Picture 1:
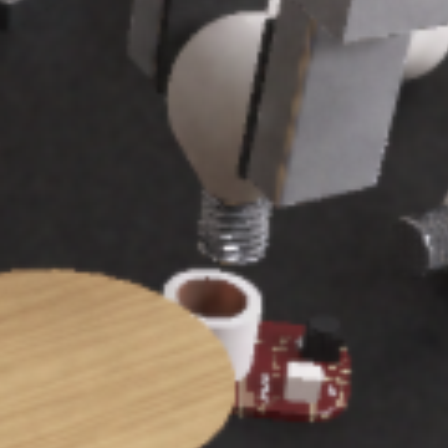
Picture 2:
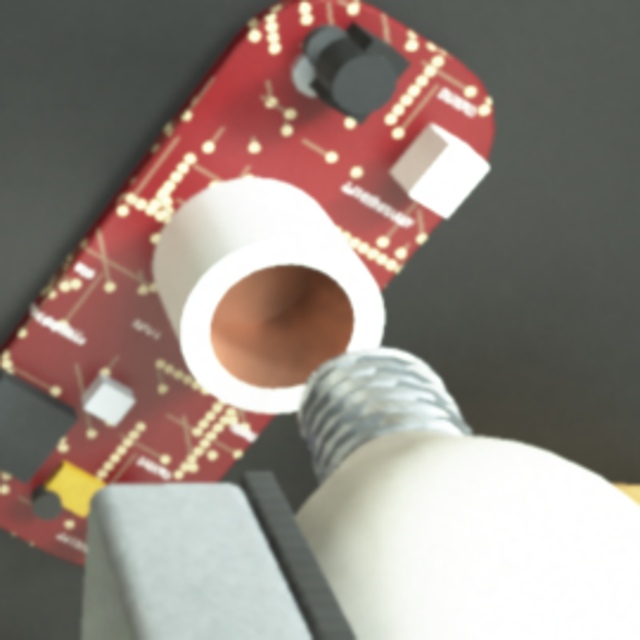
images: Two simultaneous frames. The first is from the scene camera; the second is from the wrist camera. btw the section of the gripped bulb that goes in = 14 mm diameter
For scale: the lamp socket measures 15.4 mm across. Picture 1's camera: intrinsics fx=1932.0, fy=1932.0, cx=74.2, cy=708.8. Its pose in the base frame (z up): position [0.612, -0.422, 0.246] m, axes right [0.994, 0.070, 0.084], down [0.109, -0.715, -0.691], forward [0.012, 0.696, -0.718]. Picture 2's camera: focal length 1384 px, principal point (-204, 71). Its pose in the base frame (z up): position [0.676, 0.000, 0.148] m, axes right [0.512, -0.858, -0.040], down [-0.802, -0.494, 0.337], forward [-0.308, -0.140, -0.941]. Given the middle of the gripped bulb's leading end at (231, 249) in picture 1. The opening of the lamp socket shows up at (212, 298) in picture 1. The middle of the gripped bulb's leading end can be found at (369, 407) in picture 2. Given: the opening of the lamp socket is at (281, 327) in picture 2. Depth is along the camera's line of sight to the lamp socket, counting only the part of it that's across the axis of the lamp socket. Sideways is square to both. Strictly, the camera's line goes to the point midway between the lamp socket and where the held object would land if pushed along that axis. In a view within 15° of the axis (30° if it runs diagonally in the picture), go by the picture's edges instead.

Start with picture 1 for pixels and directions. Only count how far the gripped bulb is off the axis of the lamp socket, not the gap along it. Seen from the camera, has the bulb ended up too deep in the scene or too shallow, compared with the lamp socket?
Too shallow
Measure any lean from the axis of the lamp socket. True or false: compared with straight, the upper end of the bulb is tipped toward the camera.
False
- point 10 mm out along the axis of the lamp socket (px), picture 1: (219, 256)
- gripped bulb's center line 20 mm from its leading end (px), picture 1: (241, 156)
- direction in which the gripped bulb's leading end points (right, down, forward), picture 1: [-0.04, 0.74, 0.67]
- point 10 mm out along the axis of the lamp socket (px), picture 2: (311, 379)
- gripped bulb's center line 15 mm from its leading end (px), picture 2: (415, 506)
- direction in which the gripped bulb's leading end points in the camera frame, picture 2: [0.13, -0.34, 0.93]
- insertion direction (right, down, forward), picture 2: [0.04, -0.34, 0.94]
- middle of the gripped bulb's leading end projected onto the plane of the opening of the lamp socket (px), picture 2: (321, 329)
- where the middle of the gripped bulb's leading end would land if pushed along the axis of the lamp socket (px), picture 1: (221, 309)
